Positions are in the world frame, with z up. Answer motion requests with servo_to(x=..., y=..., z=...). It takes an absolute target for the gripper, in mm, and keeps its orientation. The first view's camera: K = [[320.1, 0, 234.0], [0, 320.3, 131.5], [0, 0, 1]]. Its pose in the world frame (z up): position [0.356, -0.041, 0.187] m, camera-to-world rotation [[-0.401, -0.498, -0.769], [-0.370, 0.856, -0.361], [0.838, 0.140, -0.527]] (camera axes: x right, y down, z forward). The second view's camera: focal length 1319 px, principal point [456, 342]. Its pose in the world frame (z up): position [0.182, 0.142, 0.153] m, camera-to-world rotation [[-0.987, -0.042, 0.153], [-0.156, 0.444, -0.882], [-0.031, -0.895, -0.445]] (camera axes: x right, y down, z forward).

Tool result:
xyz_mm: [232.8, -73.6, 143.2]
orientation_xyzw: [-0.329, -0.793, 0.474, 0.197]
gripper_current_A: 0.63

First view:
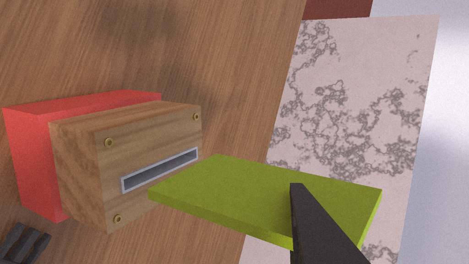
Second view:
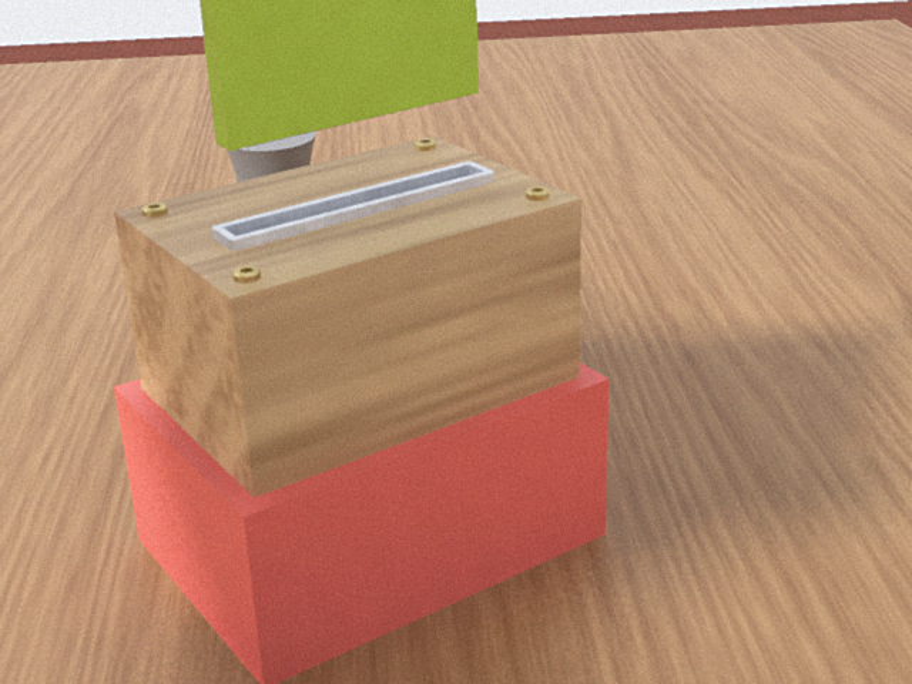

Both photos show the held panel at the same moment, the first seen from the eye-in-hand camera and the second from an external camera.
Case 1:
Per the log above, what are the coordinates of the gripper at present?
[232.8, -73.6, 143.2]
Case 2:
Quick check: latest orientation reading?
[-0.329, -0.793, 0.474, 0.197]
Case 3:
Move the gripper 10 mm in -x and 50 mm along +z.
servo_to(x=222.8, y=-73.6, z=193.2)
